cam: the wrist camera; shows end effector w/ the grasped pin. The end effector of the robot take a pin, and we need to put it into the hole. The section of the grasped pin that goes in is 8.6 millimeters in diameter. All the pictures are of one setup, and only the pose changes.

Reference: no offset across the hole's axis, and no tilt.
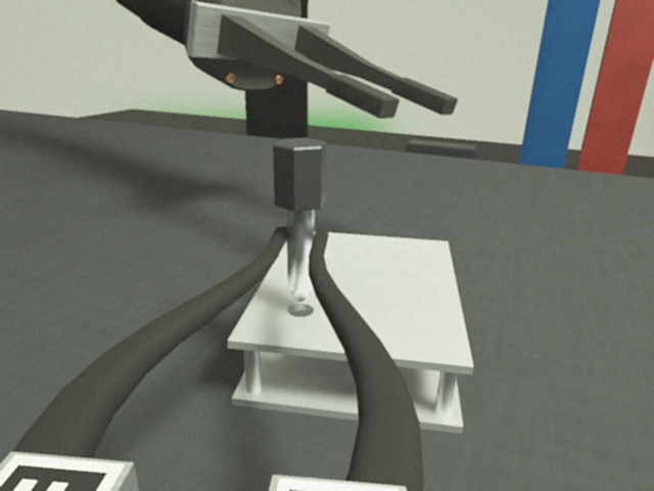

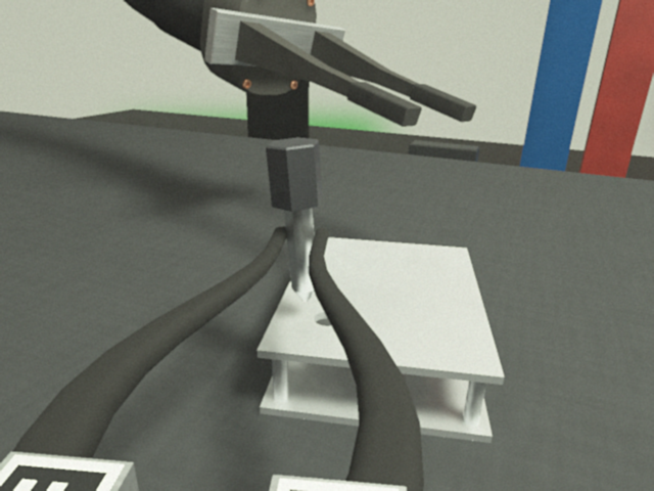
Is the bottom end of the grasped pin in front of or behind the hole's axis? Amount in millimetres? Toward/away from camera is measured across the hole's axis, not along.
behind, 0.6 mm
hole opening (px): (326, 318)
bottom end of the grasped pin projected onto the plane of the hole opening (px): (305, 317)
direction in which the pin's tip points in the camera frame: [0.06, 0.92, 0.39]
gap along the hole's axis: 6.8 mm

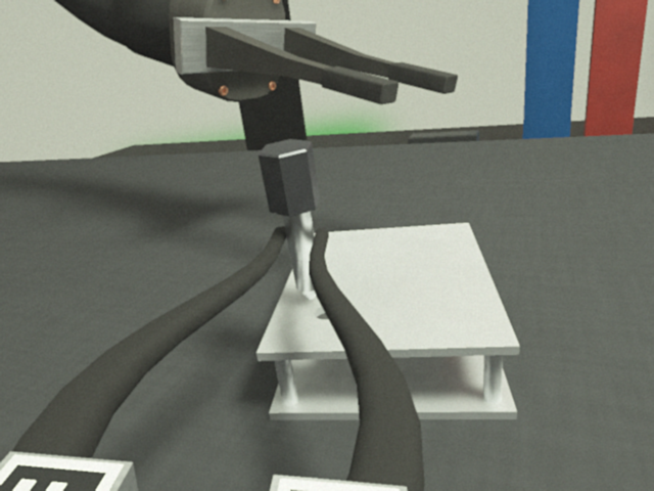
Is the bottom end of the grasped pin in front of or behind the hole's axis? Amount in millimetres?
behind, 8.7 mm
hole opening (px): (327, 312)
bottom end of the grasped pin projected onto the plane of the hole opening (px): (311, 301)
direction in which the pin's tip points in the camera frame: [0.13, 0.87, 0.47]
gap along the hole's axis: 1.5 mm

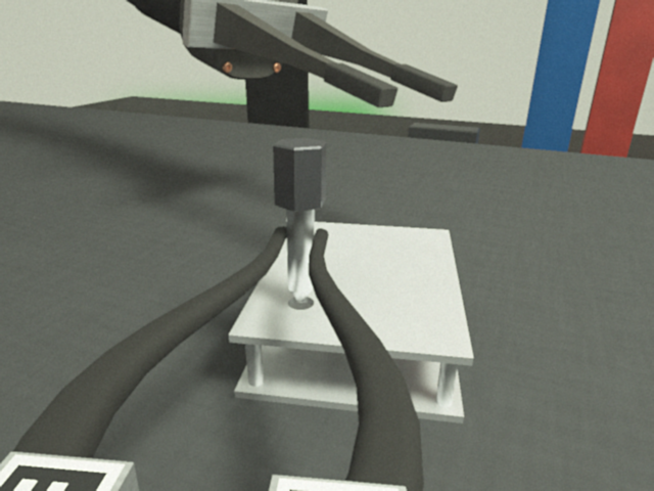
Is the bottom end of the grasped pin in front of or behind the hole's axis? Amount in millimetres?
in front, 1.3 mm
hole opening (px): (301, 302)
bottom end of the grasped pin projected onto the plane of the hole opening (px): (300, 304)
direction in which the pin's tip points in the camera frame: [-0.02, 0.92, 0.40]
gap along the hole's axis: 2.0 mm

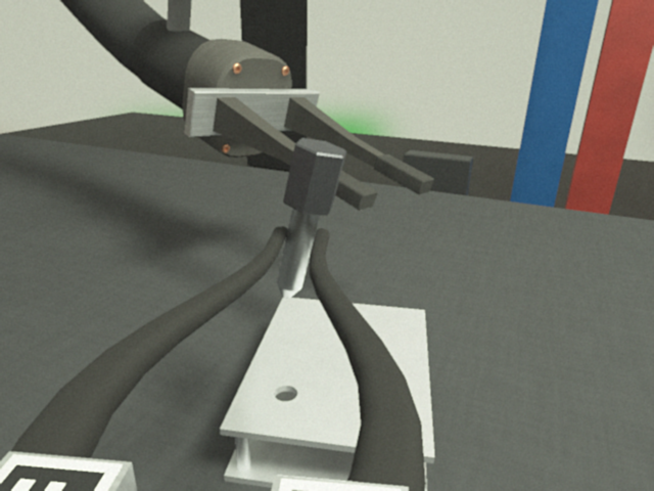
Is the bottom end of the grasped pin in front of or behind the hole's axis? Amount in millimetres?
in front, 3.3 mm
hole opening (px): (285, 393)
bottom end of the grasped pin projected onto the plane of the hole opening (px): (287, 399)
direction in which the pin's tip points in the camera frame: [-0.23, 0.88, 0.42]
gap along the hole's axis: 42.8 mm

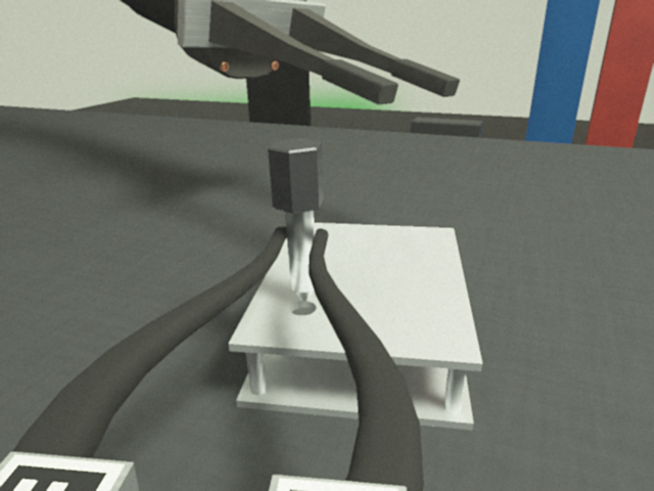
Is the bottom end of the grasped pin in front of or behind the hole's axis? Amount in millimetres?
behind, 4.1 mm
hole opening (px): (303, 308)
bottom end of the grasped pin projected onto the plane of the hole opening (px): (304, 301)
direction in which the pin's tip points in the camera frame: [0.03, 0.90, 0.43]
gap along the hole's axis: 0.9 mm

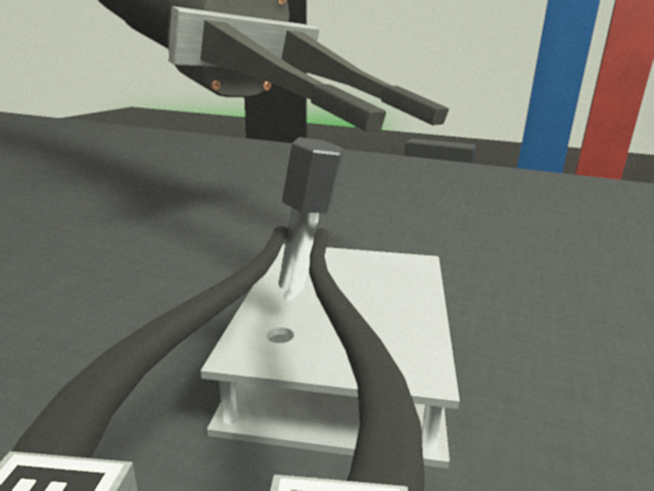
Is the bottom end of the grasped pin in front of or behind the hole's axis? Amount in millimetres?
behind, 9.7 mm
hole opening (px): (280, 335)
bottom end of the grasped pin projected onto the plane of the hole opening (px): (288, 318)
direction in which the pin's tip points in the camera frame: [-0.20, 0.89, 0.40]
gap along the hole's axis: 7.8 mm

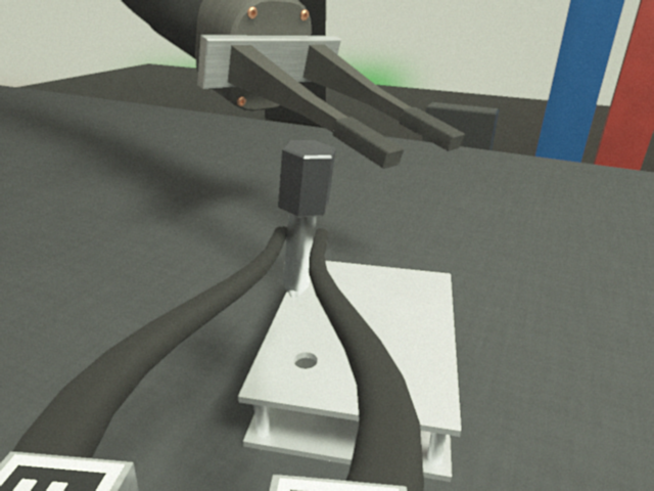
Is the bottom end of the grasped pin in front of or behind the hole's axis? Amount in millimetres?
behind, 1.0 mm
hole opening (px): (305, 360)
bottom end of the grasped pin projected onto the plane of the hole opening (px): (296, 358)
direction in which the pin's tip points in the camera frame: [-0.12, 0.86, 0.49]
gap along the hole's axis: 27.2 mm
